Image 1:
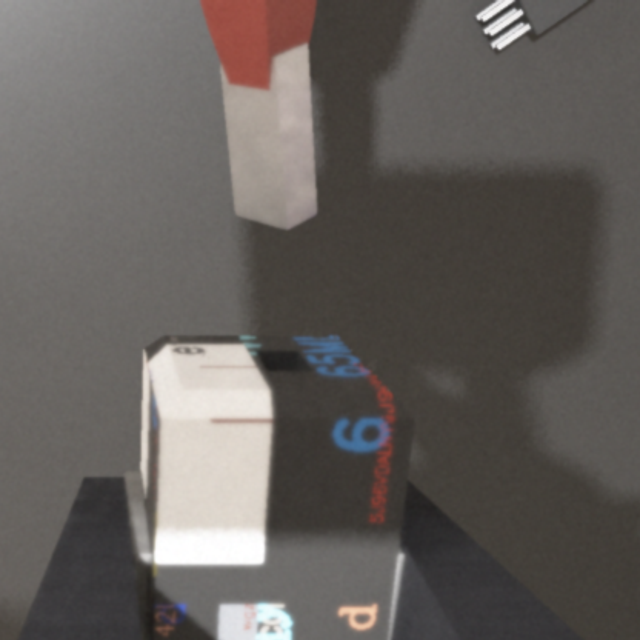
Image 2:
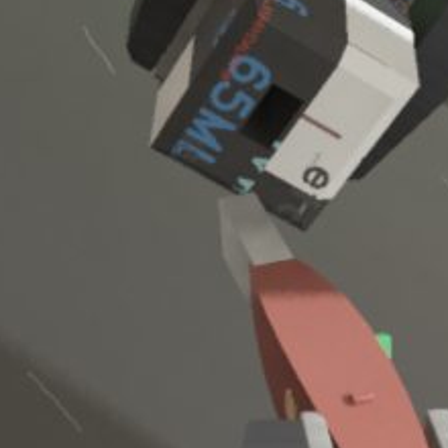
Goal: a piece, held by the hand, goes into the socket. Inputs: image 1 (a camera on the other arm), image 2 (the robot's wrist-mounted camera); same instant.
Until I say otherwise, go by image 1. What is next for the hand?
Swing the piece's back end 8 deg to the right and 15 deg further from the camera, pivoting on its tip. Roll it 35 deg clockwise, as seen from its back end. Move the piece 1.5 mm to the right and 6.1 mm nearer to the camera. Then guide it straight in.
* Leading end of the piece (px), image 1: (275, 215)
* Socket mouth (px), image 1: (283, 361)
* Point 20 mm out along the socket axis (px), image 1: (301, 116)
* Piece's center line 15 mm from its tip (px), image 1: (261, 38)
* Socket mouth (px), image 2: (271, 117)
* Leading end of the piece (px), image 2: (237, 223)
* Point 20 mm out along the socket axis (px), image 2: (268, 223)
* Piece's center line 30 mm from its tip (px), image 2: (326, 383)
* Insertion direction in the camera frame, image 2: [0.06, -0.66, 0.75]
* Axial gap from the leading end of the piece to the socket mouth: 11.4 mm
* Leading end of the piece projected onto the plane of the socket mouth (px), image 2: (241, 164)
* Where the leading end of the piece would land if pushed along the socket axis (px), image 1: (267, 342)
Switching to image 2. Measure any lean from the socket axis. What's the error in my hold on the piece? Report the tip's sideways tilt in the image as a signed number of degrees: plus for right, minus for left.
-16°
